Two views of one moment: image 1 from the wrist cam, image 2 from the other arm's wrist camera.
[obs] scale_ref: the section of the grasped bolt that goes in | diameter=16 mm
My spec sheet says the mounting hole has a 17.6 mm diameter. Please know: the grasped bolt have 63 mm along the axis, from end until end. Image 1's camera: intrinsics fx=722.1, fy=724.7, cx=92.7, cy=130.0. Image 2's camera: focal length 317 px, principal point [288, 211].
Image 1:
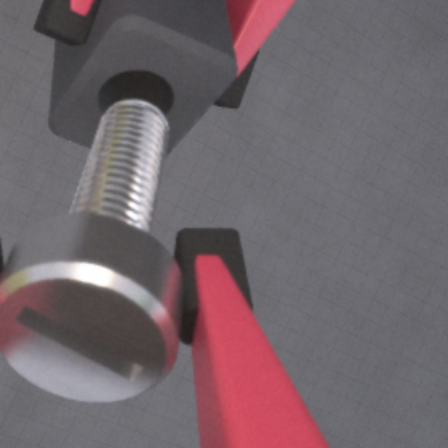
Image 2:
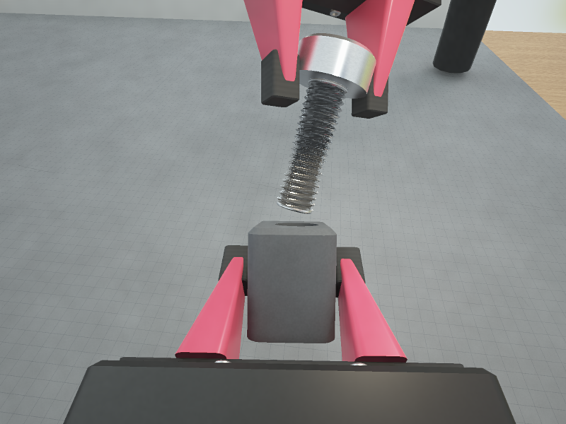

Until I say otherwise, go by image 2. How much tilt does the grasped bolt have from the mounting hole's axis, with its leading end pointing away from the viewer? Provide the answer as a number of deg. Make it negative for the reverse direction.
+7
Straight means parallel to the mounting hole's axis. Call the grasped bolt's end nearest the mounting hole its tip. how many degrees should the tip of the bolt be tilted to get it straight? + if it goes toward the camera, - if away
+7°
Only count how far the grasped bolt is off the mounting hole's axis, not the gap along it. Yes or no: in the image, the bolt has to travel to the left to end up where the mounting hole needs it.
No
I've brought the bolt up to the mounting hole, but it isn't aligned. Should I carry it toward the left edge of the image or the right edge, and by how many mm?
The right edge, 1.2 mm
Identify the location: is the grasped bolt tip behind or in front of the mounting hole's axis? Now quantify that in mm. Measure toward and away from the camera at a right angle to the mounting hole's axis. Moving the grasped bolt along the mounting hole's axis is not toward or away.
behind, 2.7 mm
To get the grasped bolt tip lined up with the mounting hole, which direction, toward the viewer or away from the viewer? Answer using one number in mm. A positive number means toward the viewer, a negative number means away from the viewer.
+2.7
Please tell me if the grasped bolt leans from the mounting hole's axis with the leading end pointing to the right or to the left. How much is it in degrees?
left, 15°
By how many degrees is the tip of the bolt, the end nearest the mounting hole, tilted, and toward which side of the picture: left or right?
15° to the left
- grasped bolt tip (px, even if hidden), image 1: [135, 127]
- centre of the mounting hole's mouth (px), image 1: [135, 99]
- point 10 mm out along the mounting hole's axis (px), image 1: [136, 130]
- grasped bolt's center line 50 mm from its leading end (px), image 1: [94, 283]
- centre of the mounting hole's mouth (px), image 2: [296, 224]
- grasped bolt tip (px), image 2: [294, 208]
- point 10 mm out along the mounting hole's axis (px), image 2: [297, 199]
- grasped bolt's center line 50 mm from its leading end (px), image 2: [328, 85]
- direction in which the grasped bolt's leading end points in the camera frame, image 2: [-0.26, 0.95, 0.15]
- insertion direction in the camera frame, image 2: [-0.01, 1.00, 0.04]
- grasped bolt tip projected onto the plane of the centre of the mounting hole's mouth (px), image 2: [293, 223]
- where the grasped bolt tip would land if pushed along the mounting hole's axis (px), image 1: [134, 108]
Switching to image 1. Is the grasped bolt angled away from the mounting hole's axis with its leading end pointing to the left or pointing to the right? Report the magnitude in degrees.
right, 9°
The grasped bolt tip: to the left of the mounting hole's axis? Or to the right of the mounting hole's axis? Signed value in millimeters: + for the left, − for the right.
+0.4
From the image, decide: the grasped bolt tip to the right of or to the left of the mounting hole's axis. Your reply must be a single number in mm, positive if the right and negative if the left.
-0.4
